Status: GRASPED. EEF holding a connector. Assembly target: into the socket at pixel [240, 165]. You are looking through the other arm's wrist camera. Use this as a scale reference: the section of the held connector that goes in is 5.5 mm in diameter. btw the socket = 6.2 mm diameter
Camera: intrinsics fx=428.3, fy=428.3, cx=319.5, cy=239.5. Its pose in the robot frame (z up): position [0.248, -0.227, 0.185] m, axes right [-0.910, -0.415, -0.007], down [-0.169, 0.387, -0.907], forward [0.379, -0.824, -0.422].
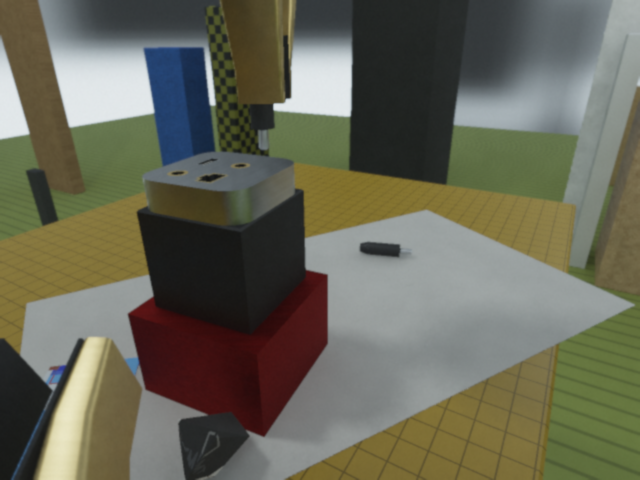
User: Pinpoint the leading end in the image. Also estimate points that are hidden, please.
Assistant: [264, 148]
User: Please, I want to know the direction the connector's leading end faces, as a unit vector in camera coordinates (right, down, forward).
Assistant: [0.01, 0.91, 0.42]
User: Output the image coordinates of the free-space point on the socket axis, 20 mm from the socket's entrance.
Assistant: [236, 126]
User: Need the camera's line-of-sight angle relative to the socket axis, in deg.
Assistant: 75°
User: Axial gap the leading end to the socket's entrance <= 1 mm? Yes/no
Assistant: no
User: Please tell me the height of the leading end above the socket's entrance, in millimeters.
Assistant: 6.0 mm
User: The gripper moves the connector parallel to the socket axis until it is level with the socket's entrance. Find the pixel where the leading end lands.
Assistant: [265, 159]
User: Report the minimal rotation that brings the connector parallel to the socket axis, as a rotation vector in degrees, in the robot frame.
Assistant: [0, 0, 0]
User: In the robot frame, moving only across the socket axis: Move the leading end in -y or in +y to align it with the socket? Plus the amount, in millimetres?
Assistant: +y, 15.1 mm
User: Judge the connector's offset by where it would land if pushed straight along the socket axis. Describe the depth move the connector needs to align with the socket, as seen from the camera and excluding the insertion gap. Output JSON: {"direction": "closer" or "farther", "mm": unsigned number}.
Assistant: {"direction": "closer", "mm": 9.4}
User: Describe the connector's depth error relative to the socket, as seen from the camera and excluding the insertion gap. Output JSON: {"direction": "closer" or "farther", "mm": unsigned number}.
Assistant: {"direction": "farther", "mm": 9.4}
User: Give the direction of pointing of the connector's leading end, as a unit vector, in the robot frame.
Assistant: [0.00, 0.00, -1.00]
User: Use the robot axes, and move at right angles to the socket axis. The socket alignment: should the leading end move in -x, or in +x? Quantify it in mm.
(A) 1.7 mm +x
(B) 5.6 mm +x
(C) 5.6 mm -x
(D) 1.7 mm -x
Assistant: B
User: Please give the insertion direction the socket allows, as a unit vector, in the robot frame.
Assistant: [0.00, 0.00, -1.00]
